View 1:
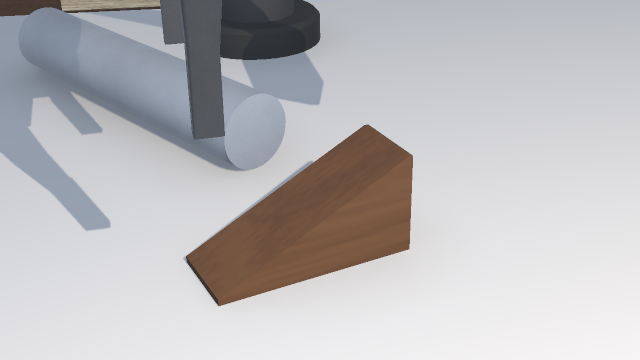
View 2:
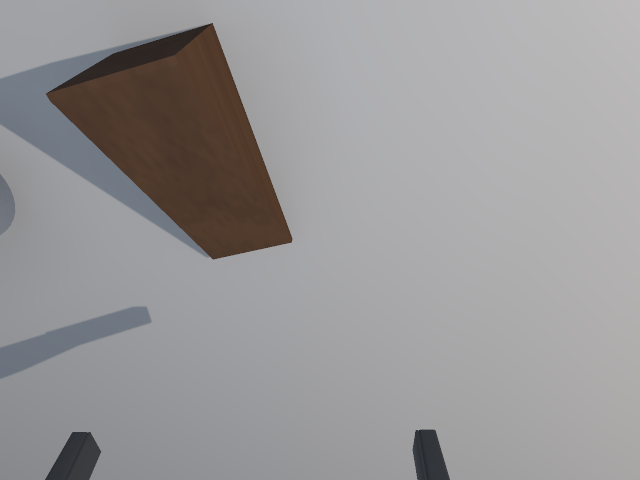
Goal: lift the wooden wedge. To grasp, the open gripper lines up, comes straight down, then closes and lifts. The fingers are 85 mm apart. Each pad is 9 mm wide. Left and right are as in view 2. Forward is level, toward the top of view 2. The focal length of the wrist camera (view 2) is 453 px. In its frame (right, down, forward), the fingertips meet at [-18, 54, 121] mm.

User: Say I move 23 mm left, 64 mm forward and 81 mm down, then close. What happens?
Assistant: It's held firmly, and lifts cleanly.

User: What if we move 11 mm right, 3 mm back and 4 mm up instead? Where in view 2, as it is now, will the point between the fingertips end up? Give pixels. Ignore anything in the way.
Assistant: [292, 461]

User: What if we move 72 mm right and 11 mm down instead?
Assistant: [509, 408]

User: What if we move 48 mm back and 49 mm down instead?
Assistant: [279, 396]

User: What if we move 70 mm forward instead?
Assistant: [221, 217]

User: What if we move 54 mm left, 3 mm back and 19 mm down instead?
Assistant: [84, 385]
